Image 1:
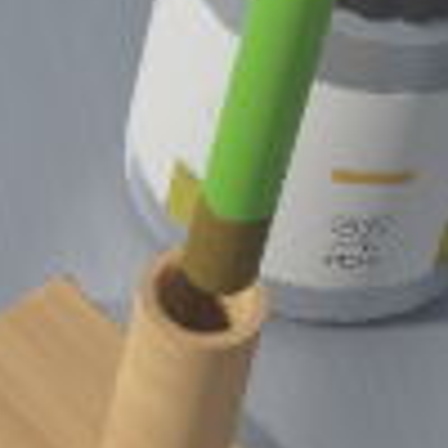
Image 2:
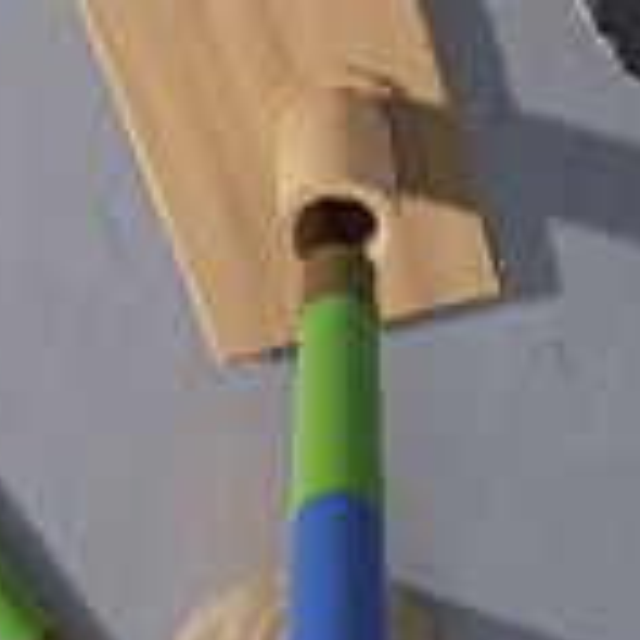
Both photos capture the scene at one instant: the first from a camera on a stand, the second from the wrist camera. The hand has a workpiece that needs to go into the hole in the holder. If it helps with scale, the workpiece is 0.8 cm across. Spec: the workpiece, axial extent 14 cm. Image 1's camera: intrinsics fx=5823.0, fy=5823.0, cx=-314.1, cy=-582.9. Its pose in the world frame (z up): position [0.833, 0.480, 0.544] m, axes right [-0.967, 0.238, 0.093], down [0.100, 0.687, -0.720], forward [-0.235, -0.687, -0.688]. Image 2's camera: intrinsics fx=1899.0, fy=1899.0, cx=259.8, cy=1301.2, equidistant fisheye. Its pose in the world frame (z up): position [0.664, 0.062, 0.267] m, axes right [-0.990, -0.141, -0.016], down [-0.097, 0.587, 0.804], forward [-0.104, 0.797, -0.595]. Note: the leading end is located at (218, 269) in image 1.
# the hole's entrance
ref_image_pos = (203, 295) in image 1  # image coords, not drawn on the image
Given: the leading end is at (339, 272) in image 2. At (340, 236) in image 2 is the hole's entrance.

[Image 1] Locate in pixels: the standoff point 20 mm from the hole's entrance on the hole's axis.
(233, 174)
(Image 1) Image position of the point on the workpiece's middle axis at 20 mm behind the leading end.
(250, 154)
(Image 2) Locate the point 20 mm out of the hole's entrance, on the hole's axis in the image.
(344, 306)
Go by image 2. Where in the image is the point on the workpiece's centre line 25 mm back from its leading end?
(338, 379)
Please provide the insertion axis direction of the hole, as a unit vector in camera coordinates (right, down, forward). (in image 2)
[0.02, -0.80, 0.59]
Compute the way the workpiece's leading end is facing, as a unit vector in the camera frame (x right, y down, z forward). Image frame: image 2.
[0.03, -0.83, 0.56]
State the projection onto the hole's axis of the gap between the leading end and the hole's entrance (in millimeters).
7
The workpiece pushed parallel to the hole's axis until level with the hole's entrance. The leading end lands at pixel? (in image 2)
(338, 250)
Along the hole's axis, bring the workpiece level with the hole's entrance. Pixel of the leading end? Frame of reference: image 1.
(209, 308)
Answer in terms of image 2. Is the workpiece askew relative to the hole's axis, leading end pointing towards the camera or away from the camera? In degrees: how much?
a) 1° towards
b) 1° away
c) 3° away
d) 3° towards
d
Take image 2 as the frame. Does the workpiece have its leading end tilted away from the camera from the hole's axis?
no
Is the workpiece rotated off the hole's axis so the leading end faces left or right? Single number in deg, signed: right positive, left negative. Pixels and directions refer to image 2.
+1
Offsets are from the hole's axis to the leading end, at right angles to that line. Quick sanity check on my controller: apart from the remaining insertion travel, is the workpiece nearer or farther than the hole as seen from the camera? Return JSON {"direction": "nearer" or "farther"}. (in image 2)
{"direction": "farther"}
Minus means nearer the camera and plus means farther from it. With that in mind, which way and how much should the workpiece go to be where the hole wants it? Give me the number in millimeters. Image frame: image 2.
-2 mm
